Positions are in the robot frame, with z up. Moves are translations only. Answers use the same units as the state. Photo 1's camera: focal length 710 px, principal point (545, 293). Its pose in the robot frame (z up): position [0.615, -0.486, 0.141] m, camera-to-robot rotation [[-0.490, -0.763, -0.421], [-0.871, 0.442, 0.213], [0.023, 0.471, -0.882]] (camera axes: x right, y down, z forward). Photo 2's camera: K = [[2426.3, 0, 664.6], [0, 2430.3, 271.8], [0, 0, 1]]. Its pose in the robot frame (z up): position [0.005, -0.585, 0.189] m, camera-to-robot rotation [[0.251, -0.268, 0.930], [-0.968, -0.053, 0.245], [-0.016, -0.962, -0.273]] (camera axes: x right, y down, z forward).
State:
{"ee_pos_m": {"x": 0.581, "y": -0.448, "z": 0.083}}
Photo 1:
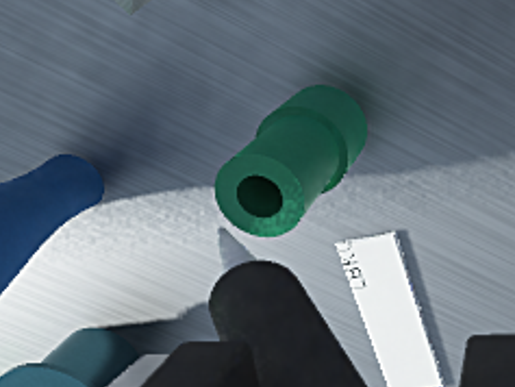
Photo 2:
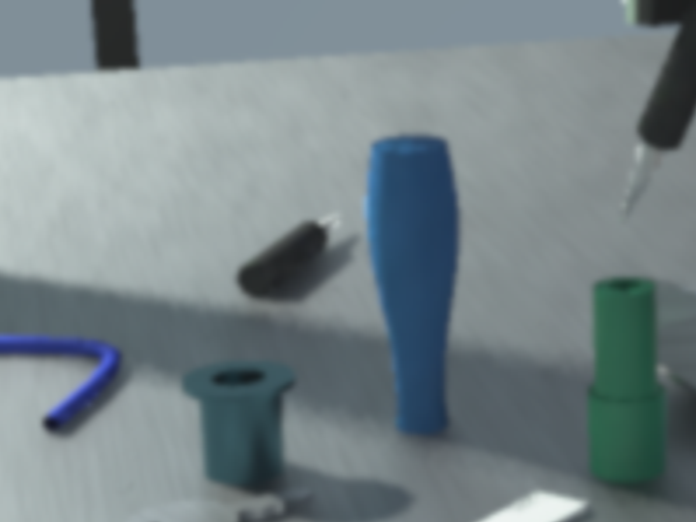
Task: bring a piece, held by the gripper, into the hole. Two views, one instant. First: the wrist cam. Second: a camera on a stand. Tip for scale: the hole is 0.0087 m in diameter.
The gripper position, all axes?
{"x": 0.581, "y": -0.448, "z": 0.083}
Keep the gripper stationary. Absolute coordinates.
{"x": 0.581, "y": -0.448, "z": 0.083}
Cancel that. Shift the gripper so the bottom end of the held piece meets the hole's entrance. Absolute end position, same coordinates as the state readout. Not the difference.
{"x": 0.581, "y": -0.448, "z": 0.066}
